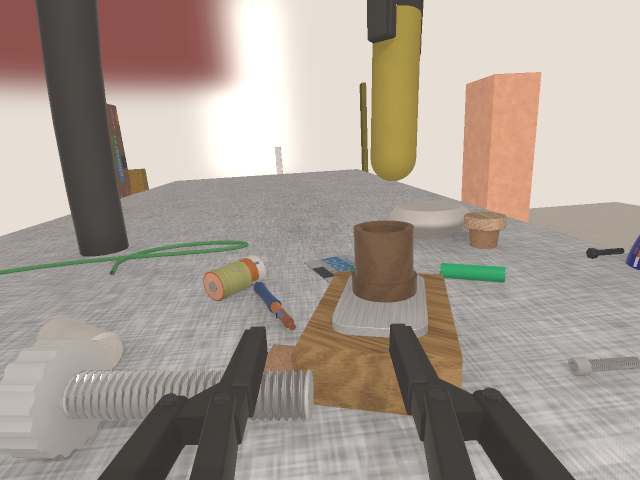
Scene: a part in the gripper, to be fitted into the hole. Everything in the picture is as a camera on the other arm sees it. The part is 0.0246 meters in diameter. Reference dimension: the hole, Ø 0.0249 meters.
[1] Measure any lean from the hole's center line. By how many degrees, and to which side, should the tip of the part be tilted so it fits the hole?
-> 2° to the right

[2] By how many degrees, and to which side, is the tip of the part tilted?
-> 2° to the left

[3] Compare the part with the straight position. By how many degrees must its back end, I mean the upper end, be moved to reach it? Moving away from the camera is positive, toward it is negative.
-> -6°

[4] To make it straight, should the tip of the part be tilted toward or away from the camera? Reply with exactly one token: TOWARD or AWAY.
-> AWAY

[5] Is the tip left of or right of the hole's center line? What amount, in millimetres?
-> Right, 5.5 mm

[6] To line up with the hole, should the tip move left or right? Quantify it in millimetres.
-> Left, 5.5 mm
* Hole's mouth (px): (383, 226)
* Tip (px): (392, 180)
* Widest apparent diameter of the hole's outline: 44 px
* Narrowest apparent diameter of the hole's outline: 10 px
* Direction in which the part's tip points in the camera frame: [0.00, 0.99, 0.15]
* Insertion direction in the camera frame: [0.06, 0.97, 0.26]
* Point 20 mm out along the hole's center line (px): (382, 191)
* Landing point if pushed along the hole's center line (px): (392, 226)
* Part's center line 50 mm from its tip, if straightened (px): (391, 83)
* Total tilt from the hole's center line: 7°
